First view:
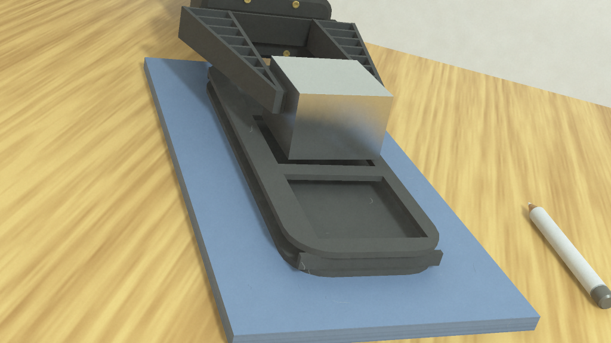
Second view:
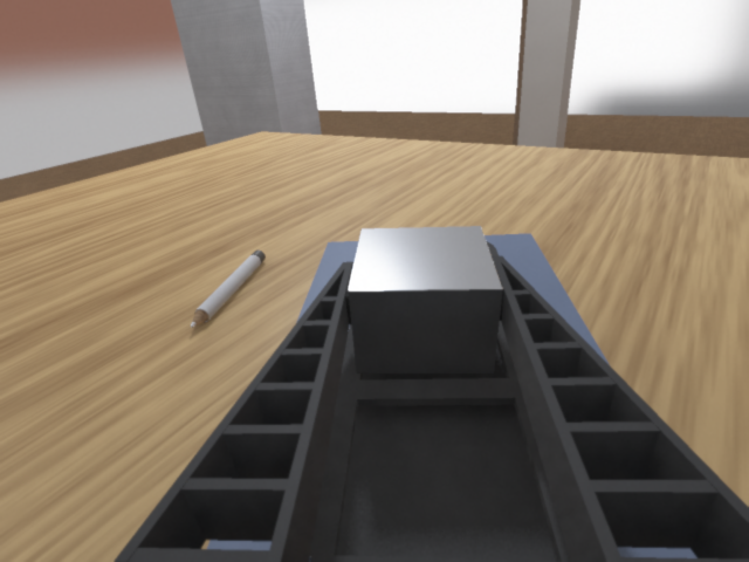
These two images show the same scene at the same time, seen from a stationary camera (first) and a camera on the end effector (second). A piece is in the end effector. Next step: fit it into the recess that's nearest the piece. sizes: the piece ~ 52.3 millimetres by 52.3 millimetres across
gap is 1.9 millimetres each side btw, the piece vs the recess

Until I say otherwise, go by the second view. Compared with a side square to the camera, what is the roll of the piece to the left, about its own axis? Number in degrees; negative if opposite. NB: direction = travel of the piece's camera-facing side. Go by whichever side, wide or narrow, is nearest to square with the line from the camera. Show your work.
Across its leading end, its midline runs from [362, 332] to [483, 331]
Square to the camera, that would run from [362, 331] to [484, 332]
So it's rolled about 2° to the right
Answer: -2
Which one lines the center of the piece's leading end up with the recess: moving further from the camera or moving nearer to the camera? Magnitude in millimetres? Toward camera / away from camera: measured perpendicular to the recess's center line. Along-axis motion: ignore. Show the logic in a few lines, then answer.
The second view: leading end at [422, 332], recess at [430, 335]
The first view: leading end at [318, 137], recess at [311, 139]
Let g be the gap along the axis, d the offset away from the second view's camera, and s the offset to the right in the second view
s ≈ -3.5 mm
In the second view it looks 1.5 mm out along the axis: 0.81 g + 0.58 d + 0.01 s = 1.5
In the first view it looks 2.0 mm out along the axis: 0.9 g - 0.4 d - 0.17 s = 2.0
Solving: g = 1.7 mm, d = 0.3 mm
Answer: 0.3 mm nearer
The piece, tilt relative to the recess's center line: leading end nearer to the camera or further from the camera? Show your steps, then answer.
If it were straight, the piece would be seen about 55° from end-on
It's seen about 53° from end-on
Its upper end leans 55 - 53 = 2° nearer to the camera, so its leading end points further from the camera
Answer: Further
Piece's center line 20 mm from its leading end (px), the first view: [324, 105]
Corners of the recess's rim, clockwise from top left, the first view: [251, 114], [340, 119], [375, 166], [278, 163]
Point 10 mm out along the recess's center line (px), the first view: [315, 124]
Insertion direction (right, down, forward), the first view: [-0.20, 0.86, 0.47]
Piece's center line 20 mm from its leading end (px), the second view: [422, 292]
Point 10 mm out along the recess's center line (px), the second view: [430, 316]
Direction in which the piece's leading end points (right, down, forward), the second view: [0.05, 0.86, 0.50]
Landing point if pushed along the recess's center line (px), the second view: [422, 335]
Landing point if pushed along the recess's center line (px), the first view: [317, 140]
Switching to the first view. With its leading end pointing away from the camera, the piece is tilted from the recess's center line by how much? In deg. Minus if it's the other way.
-1
